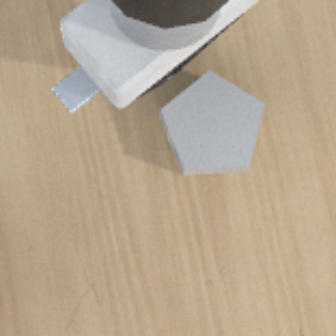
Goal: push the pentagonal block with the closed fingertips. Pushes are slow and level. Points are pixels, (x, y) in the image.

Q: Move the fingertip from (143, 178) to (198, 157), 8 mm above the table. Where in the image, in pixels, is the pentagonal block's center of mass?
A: (212, 127)

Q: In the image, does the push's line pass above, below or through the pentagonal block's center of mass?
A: Below it

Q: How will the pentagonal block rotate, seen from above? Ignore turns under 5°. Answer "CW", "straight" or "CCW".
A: CCW
